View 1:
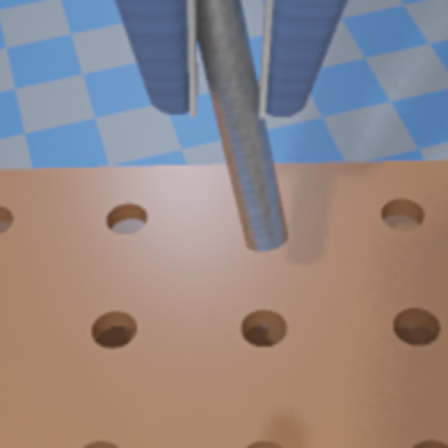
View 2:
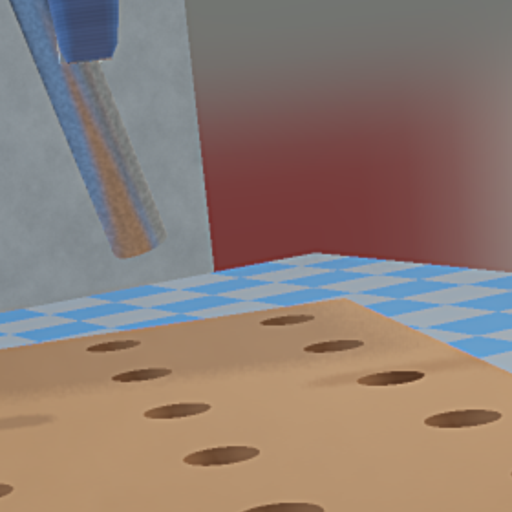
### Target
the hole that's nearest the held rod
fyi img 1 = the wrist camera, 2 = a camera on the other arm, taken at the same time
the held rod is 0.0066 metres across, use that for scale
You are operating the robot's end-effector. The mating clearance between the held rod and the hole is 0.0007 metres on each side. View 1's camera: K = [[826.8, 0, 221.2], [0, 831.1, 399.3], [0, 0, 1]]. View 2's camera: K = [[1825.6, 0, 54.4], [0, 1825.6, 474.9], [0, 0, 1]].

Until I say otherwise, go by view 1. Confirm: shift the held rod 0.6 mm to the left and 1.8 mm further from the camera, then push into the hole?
No. That move goes the wrong way. Swing the held rod's rear end 10.8° to the right and 16.4° nearer to the camera, pivoting on its tip. Shift the held rod 0.6 mm to the left and 1.8 mm nearer to the camera. Then push it straight in.
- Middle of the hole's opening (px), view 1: (263, 328)
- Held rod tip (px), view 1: (267, 239)
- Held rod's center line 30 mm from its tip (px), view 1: (222, 38)
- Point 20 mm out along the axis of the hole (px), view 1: (263, 248)
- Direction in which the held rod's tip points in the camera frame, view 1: [0.22, 0.73, 0.64]
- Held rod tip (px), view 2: (140, 244)
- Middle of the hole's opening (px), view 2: (177, 410)
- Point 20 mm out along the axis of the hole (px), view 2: (157, 240)
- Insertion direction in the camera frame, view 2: [0.13, 0.96, 0.23]
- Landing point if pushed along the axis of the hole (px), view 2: (160, 412)
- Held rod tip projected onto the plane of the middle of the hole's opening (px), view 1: (267, 319)

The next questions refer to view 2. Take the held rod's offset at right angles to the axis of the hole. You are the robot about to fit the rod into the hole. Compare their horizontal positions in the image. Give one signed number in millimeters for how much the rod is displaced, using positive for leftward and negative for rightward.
+1.9 mm

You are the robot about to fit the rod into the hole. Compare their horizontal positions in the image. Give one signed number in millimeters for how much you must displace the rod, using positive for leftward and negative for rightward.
-1.9 mm

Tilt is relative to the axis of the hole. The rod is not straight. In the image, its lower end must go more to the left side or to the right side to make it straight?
left

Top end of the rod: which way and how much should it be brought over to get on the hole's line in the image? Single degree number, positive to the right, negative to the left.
14.3°
